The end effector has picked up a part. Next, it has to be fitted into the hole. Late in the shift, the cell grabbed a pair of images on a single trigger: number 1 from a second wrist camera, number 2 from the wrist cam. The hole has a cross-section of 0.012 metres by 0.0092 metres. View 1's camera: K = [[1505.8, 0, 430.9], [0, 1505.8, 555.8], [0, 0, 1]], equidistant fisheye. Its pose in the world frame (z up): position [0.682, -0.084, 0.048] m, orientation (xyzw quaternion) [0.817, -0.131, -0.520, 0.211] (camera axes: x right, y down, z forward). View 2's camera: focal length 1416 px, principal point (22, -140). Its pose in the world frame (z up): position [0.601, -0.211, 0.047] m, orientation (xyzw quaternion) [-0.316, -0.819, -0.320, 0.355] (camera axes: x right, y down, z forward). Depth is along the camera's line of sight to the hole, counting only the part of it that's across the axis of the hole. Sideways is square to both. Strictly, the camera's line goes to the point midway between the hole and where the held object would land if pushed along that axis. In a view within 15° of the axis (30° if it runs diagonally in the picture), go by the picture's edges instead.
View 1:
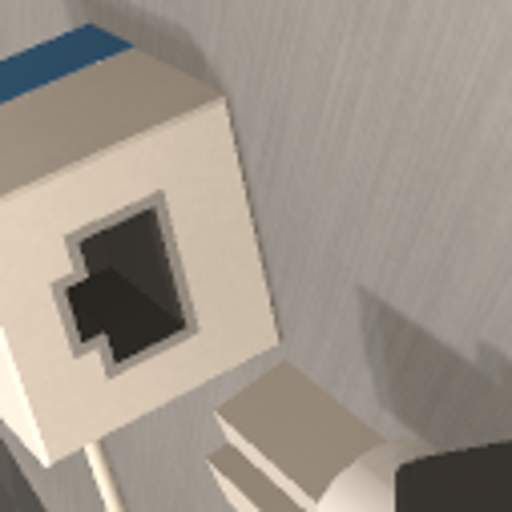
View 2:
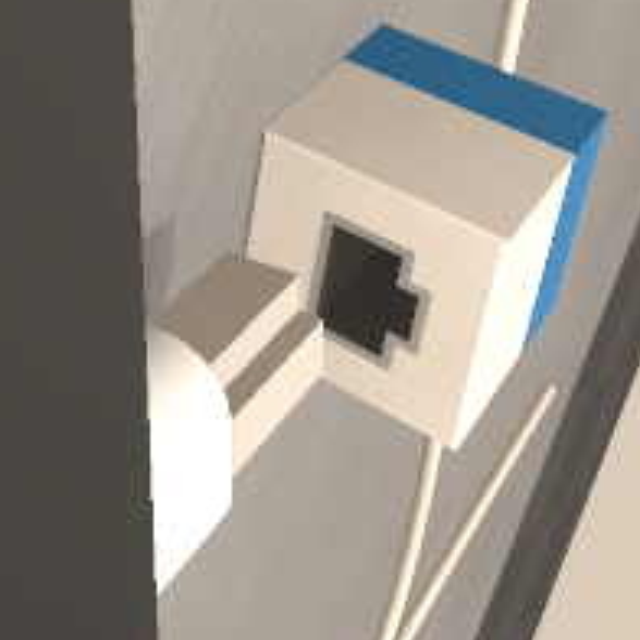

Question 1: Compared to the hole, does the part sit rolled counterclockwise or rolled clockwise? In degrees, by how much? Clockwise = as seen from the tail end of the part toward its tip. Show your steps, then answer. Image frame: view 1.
Across its tip, its midline runs from (227, 470) to (318, 402)
Matched to the hole, that would run from (224, 462) to (320, 410)
So it's rolled about 10° counterclockwise
Answer: counterclockwise, 10 degrees
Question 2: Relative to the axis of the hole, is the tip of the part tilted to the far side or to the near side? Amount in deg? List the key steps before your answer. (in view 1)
If it were straight, the part would be seen about 43° from end-on
It's seen about 44° from end-on
Its tail end leans 44 - 43 = 1° to the far side, so its tip points to the near side
Answer: near side, 1 degree
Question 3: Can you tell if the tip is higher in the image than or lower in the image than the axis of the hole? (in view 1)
lower
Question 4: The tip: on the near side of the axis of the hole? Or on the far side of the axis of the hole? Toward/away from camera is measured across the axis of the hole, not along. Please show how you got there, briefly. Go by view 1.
View 1: tip at (272, 436), hole at (134, 286)
View 2: tip at (264, 321), hole at (357, 290)
Let g be the gap along the axis, d the offset away from view 1's camera, and s the offset downward in view 1
s ≈ 2.2 mm
In view 1 it looks 15.3 mm out along the axis: 0.57 g + 0.82 d - 0.01 s = 15.3
In view 2 it looks 7.1 mm out along the axis: 0.68 g - 0.47 d - 0.57 s = 7.1
Solving: g = 17.0 mm, d = 6.9 mm
Answer: far side
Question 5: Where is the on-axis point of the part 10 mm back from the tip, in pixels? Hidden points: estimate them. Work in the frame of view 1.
(346, 500)
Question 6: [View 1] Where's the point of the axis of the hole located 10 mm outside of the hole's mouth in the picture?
(192, 332)
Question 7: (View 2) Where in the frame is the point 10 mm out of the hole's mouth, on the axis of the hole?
(306, 348)
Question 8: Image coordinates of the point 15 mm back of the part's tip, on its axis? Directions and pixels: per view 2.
(167, 421)
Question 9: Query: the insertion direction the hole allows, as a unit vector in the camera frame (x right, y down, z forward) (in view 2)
[0.62, -0.29, 0.73]
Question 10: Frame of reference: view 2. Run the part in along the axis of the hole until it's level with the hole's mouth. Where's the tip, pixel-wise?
(355, 224)
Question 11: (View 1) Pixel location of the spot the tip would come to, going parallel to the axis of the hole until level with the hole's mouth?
(168, 348)
